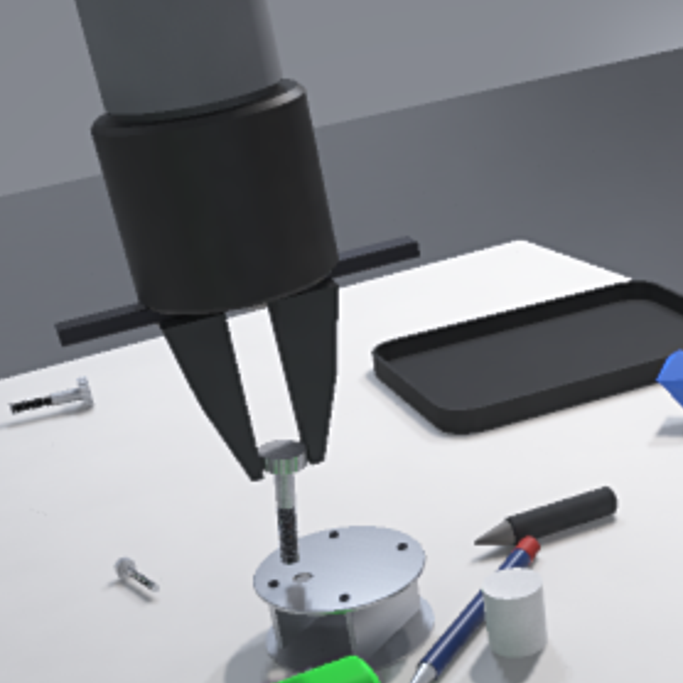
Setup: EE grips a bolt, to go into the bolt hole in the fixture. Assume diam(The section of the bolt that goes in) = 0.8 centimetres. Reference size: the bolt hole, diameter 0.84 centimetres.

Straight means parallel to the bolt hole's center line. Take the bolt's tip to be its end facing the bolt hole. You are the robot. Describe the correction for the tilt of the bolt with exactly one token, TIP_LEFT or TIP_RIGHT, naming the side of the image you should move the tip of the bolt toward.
TIP_RIGHT
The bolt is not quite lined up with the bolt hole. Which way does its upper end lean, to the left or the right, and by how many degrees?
To the right, 6.3°
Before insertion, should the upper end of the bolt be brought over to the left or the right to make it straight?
left
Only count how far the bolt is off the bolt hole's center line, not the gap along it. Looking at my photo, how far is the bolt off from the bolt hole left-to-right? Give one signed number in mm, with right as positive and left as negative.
-3.4 mm
